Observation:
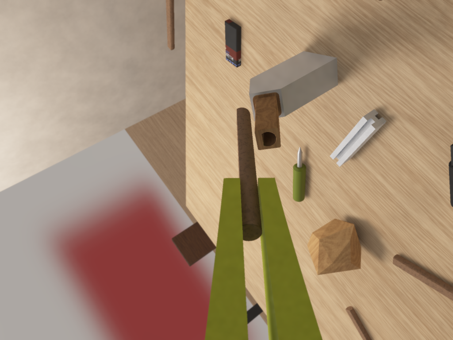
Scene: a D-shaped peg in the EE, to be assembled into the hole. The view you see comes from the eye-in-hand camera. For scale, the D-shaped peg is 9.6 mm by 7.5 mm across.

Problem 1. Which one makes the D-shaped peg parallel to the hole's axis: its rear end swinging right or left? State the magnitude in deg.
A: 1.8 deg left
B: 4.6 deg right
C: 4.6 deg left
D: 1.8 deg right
C
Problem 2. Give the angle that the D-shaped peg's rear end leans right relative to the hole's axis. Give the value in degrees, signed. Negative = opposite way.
4.6
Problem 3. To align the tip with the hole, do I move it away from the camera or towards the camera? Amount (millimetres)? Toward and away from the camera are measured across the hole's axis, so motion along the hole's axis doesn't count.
18 mm away
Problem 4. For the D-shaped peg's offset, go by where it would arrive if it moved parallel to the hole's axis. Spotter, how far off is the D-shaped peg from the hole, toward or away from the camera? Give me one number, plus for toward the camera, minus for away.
+18 mm
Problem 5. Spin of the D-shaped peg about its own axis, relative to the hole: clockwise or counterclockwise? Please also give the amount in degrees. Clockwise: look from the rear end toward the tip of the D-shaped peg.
11.9 deg clockwise
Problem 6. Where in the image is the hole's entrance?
[267, 139]
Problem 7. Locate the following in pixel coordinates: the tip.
[241, 114]
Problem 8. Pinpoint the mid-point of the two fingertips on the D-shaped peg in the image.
[248, 187]
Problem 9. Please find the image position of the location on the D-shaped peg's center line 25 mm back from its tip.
[243, 140]
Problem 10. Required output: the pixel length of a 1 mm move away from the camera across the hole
1.4
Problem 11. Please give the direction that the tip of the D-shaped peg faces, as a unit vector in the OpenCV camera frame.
[0.01, -0.62, 0.78]
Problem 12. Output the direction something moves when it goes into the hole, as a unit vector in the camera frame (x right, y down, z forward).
[0.09, -0.61, 0.79]
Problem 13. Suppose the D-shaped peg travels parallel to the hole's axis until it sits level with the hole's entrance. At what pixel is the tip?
[241, 111]
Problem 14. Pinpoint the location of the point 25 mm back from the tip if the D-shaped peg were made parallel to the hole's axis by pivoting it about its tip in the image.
[239, 139]
